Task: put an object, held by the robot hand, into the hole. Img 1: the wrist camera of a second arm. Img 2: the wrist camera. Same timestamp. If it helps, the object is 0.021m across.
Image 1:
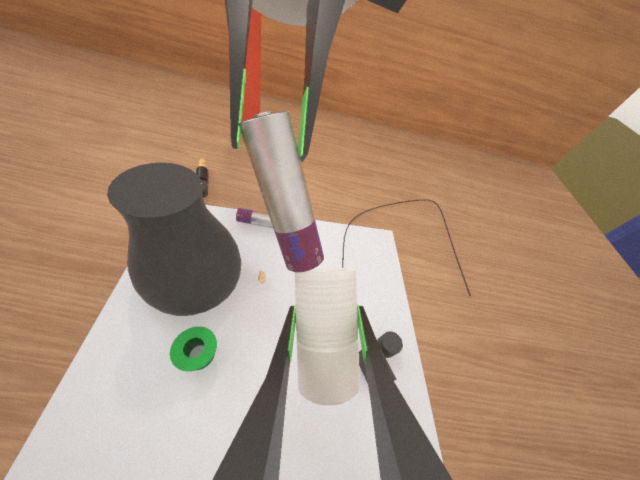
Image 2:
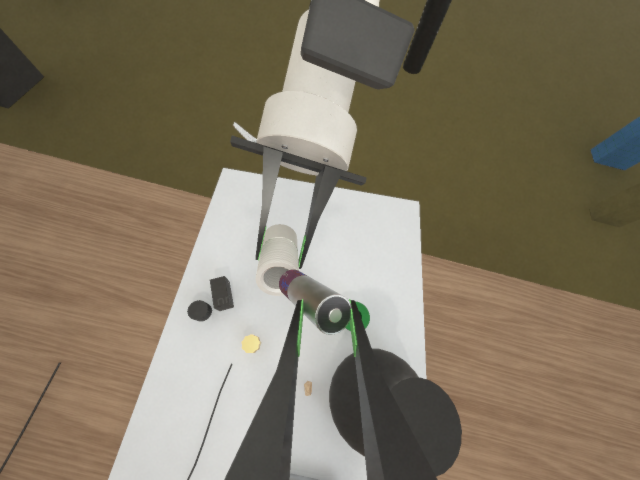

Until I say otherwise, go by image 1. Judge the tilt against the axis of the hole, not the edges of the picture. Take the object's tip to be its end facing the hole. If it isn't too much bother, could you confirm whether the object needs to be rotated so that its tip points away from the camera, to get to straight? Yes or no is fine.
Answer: No
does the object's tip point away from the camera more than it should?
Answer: yes
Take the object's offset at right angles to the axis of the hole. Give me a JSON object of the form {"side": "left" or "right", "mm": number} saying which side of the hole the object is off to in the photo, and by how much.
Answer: {"side": "left", "mm": 10.6}
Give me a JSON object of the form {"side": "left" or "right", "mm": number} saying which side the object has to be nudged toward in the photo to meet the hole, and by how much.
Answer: {"side": "right", "mm": 10.6}
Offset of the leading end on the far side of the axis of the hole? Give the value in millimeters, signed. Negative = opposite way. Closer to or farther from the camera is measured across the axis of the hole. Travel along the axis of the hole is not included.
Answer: -3.5
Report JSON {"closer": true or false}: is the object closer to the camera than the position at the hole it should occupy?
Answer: {"closer": true}
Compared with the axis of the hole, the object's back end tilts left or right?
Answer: Left
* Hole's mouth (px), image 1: [325, 270]
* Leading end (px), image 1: [305, 261]
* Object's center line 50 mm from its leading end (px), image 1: [277, 167]
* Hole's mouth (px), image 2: [277, 279]
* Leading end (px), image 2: [292, 282]
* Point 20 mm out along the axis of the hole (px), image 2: [276, 298]
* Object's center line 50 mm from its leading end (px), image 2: [318, 302]
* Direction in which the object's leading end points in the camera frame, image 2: [-0.41, -0.10, 0.91]
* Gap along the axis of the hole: 5.3 mm
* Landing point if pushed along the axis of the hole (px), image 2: [292, 278]
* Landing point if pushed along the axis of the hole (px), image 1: [305, 271]
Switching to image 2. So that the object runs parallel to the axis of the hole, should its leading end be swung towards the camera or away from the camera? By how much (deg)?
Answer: Towards, 27 degrees
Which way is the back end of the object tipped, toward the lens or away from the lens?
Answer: Toward the lens
